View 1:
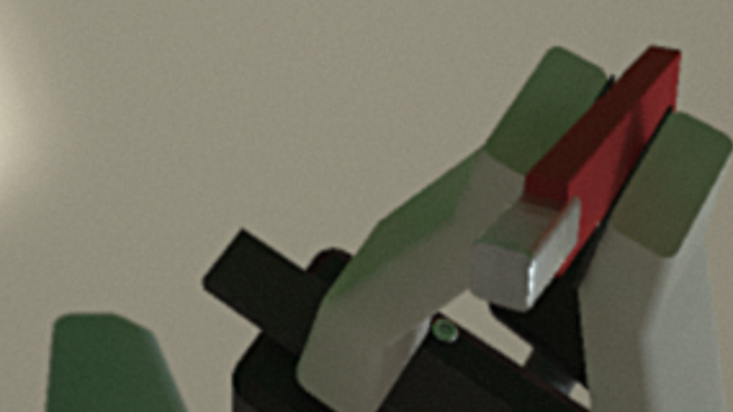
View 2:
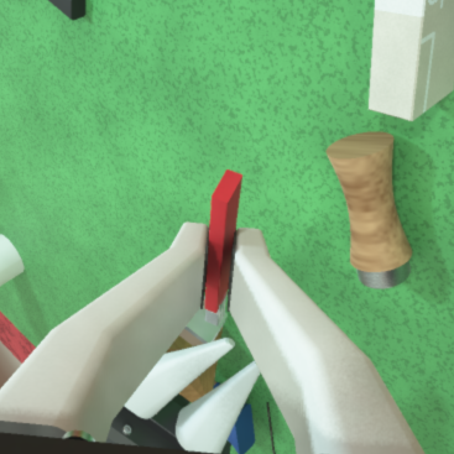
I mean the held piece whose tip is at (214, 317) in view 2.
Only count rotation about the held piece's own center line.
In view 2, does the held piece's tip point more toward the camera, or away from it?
away

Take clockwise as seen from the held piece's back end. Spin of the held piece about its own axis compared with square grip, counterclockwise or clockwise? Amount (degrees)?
clockwise, 19°

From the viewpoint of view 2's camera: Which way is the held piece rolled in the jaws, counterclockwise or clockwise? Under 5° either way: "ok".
clockwise

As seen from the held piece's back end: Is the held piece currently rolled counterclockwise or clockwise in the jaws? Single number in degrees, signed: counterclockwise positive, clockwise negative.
-19

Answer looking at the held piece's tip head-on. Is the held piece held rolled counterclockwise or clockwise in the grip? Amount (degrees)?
counterclockwise, 19°
